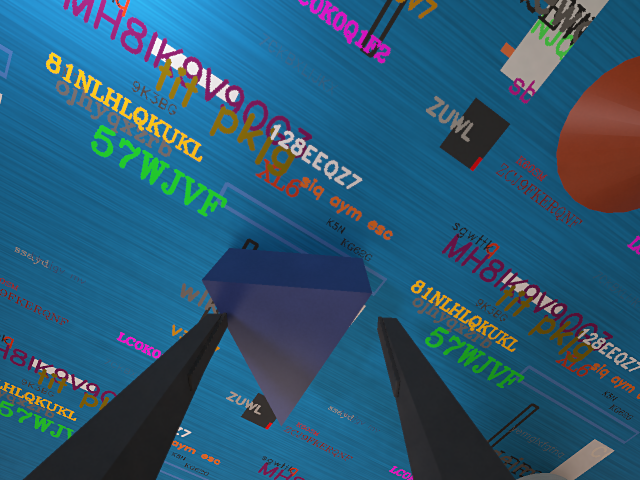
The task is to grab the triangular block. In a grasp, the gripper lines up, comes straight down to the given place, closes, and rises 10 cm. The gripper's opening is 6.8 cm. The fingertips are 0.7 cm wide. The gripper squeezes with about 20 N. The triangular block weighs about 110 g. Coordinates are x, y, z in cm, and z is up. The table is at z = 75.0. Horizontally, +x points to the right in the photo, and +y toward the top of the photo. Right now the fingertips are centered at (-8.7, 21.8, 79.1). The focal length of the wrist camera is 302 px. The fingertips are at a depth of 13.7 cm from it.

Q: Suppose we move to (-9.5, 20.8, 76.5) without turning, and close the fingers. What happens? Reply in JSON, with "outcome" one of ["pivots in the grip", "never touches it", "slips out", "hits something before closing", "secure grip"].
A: {"outcome": "secure grip"}

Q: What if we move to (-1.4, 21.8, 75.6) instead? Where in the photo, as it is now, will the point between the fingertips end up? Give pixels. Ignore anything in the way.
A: (438, 286)

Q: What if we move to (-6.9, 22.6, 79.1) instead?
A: (342, 306)

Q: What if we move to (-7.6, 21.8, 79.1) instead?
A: (327, 321)

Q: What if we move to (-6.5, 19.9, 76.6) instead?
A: (347, 323)

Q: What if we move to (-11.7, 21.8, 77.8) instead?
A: (245, 304)

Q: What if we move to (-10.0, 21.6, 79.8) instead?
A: (272, 333)
